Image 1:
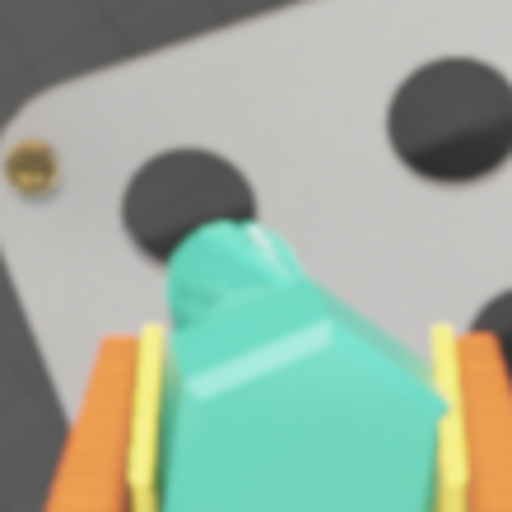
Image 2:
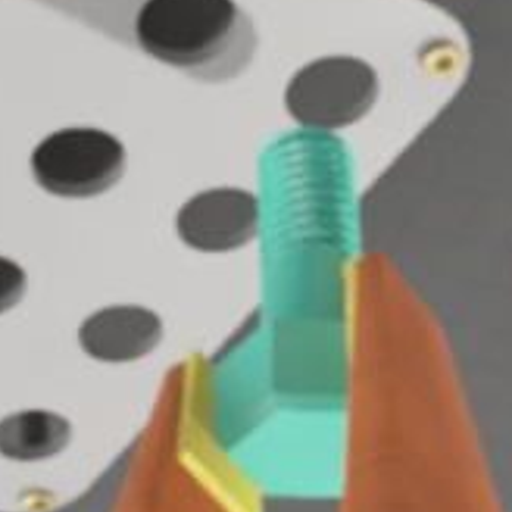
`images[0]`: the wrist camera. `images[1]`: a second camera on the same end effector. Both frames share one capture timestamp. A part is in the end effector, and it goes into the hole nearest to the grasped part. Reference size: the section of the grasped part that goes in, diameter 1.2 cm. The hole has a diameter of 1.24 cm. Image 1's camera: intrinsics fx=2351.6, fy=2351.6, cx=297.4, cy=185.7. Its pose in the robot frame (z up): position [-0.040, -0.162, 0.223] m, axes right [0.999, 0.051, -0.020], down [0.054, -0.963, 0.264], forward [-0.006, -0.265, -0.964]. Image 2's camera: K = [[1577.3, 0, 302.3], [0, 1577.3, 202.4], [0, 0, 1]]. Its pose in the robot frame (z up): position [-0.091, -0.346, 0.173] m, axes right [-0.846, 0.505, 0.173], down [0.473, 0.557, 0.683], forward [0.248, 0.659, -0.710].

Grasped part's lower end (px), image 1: [232, 286]
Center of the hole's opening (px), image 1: [189, 213]
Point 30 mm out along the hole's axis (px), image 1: [163, 321]
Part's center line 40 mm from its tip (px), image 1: [306, 464]
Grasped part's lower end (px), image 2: [306, 157]
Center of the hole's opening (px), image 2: [332, 93]
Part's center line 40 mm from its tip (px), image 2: [317, 440]
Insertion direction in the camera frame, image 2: [-0.17, -0.68, 0.71]
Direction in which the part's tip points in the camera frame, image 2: [-0.03, -0.76, 0.65]
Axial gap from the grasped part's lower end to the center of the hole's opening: 1.15 cm
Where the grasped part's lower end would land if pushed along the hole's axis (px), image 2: [290, 97]
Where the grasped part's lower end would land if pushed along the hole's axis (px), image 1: [238, 247]
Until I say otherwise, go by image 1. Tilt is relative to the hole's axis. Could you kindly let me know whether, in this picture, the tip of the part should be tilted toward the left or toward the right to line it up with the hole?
The tip should be tilted toward the right.
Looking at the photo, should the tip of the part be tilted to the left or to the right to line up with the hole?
To the right.
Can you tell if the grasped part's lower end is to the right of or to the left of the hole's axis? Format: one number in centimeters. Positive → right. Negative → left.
0.49
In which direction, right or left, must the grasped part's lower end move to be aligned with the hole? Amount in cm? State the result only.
Left, 0.49 cm
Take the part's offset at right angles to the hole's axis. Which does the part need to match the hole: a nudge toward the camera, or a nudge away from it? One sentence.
It needs a nudge toward the camera.
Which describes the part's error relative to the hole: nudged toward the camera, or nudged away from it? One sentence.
It's nudged away from the camera.
